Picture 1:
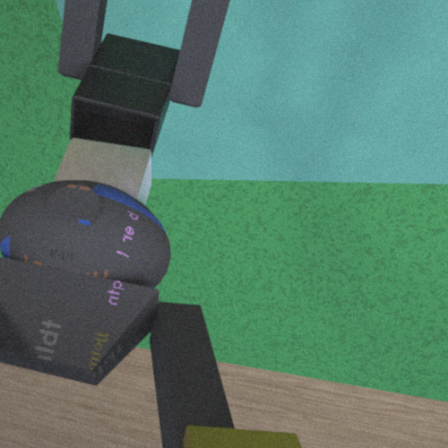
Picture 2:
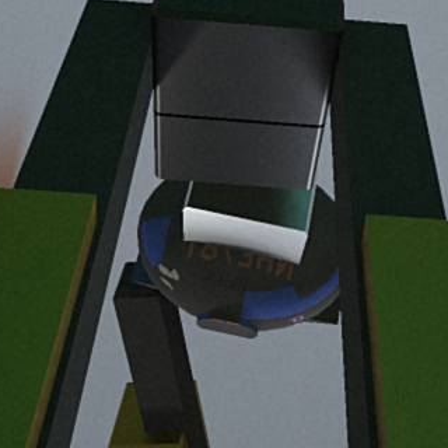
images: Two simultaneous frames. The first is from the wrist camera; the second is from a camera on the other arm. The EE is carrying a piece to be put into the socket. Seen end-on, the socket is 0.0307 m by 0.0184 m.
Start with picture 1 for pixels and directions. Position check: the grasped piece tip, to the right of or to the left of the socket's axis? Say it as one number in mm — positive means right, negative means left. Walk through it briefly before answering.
Leading end at x=113, y=159, socket at x=112, y=130
Gap along the axis ≈ 16.4 mm
Pushed straight in, it lands at x=123, y=132
Its miss has a component of 11.4 px right
Scale that way ≈ 2.65 px/mm
Offset = 11.4 / 2.65 = 4.3 mm
So: 4.3
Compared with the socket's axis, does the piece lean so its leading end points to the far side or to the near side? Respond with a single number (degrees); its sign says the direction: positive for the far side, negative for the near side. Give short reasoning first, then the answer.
If it were straight, the piece would be seen about 40° from end-on
It's seen about 51° from end-on
Its back end leans 51 - 40 = 11° to the far side, so its leading end points to the near side
So: -11
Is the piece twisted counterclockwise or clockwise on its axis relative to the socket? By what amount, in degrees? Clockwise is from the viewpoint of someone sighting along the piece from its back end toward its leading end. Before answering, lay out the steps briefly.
Across its leading end, its midline runs from x=76, y=153 to x=150, y=165
Matched to the socket, that would run from x=76, y=149 to x=150, y=168
So it's rolled about 8° counterclockwise
So: counterclockwise, 8°
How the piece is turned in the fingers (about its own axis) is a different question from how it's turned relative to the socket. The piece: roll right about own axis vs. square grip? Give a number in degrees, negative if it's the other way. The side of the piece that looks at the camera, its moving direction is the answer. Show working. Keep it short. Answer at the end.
Across its leading end, its midline runs from x=76, y=153 to x=150, y=165
Square in the fingers, that would run from x=76, y=148 to x=149, y=169
So it's rolled about 10° left
So: -10
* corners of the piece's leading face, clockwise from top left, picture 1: x=73, y=137, x=150, y=149, x=150, y=179, x=79, y=167
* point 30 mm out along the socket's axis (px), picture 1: x=91, y=180
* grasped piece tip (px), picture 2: x=252, y=186
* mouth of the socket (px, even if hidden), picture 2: x=237, y=143
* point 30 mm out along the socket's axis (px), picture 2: x=231, y=216
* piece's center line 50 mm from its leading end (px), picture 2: x=243, y=255
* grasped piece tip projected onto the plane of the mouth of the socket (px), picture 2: x=257, y=144
